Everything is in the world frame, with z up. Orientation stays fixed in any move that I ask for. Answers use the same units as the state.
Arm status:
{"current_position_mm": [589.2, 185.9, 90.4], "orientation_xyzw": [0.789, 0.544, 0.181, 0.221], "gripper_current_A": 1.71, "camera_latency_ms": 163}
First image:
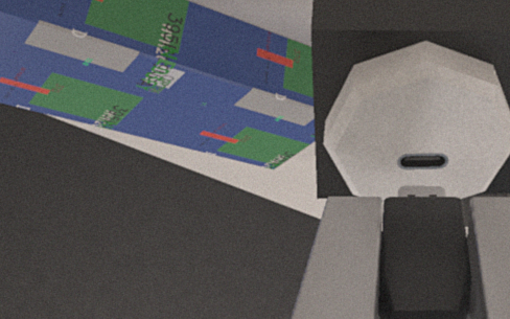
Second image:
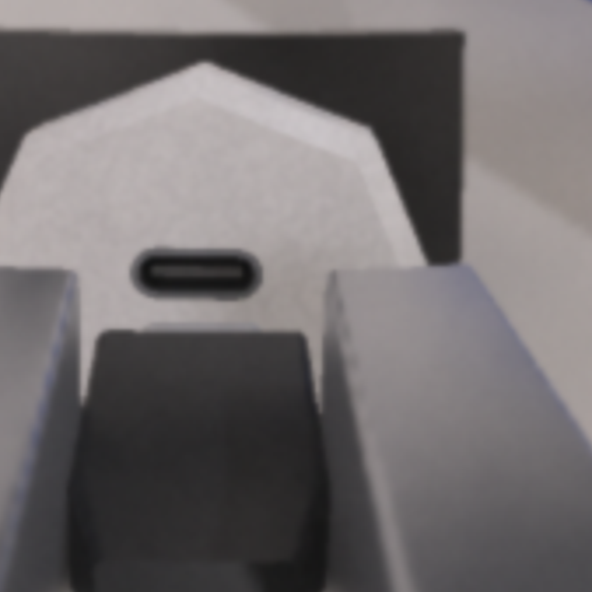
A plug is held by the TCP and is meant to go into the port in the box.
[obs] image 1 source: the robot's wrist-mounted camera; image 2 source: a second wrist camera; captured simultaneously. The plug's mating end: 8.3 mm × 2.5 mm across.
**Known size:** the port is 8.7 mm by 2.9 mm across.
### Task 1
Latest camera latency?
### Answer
163 ms

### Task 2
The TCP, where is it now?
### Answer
[589.2, 185.9, 90.4]
